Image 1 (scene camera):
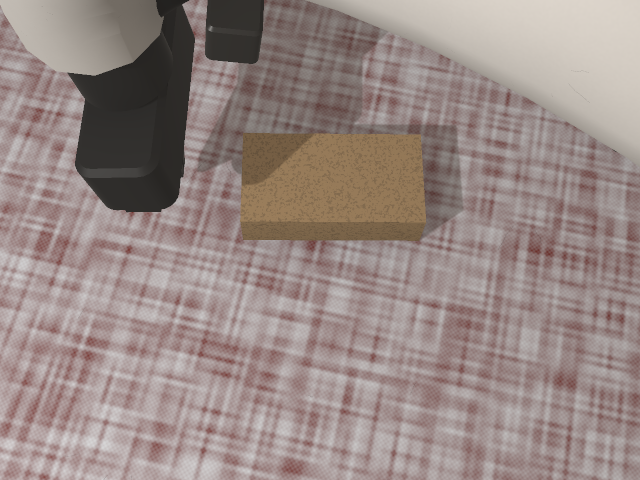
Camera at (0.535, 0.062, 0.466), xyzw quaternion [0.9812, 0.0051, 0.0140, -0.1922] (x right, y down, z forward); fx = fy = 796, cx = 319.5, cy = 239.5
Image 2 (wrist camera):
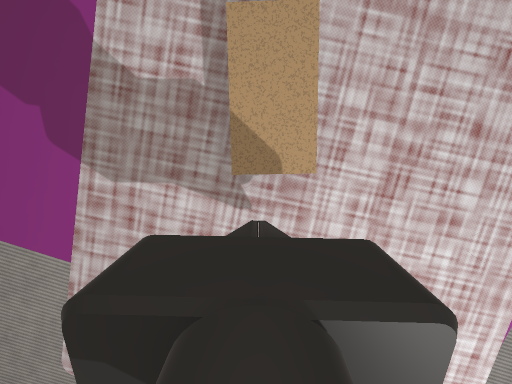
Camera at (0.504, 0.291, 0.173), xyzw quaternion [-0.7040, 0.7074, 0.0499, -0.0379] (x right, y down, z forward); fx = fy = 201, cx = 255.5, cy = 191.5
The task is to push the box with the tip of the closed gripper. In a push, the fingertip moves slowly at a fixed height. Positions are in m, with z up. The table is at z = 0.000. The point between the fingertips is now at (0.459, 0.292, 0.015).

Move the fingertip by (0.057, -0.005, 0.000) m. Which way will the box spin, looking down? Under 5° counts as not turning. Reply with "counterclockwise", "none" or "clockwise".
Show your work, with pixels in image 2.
The push goes from (258, 222) to (265, 151).
In image 2, it goes mostly up.
The center of mass is at (272, 99).
The push's line passes through the center of mass.
Pushing up, through the center of mass, slides it with almost no turn.
Answer: none

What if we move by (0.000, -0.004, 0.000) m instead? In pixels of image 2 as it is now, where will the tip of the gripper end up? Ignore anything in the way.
(262, 222)
